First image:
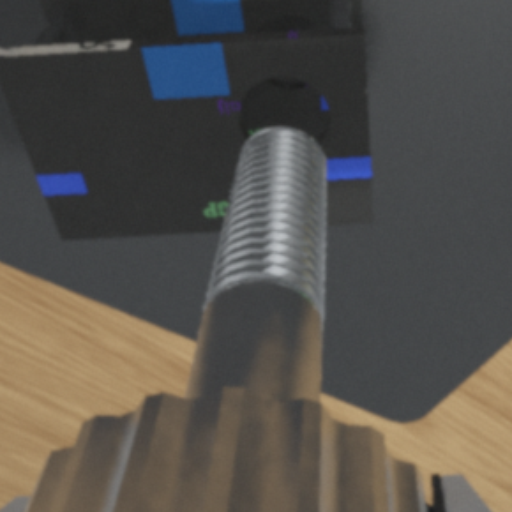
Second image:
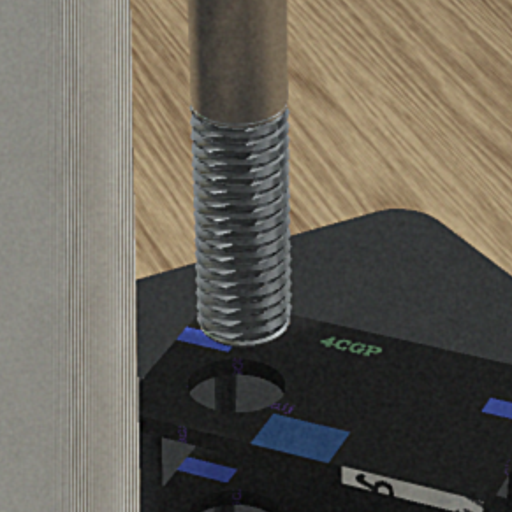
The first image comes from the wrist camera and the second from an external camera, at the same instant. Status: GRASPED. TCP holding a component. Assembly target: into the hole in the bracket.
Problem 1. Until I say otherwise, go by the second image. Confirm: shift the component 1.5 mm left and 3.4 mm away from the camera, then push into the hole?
Not yet. That move goes the wrong way. Tilt the component's rear end 4° away from the camera, pivoting on its tip. Move the component 1.5 mm left and 3.4 mm toward the camera. Then push it straight in.
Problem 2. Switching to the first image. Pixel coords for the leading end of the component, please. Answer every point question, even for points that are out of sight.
(282, 164)
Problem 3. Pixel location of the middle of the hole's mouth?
(284, 119)
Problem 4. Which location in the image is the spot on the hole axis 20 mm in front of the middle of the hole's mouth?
(279, 166)
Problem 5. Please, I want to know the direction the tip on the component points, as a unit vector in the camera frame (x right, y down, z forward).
[-0.02, -0.59, 0.81]
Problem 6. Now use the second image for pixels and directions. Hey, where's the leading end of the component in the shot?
(244, 322)
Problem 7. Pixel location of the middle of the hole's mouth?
(236, 385)
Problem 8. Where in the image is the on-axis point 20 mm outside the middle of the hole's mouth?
(237, 305)
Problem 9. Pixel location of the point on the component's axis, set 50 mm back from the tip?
(239, 118)
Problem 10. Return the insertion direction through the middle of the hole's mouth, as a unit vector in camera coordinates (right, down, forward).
[0.02, 0.82, 0.57]
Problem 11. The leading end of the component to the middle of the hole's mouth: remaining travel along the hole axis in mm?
13.6 mm
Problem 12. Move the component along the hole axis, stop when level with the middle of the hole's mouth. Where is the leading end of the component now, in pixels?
(243, 376)
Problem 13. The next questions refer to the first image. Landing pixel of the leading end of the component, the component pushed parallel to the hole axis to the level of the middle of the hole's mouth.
(285, 133)
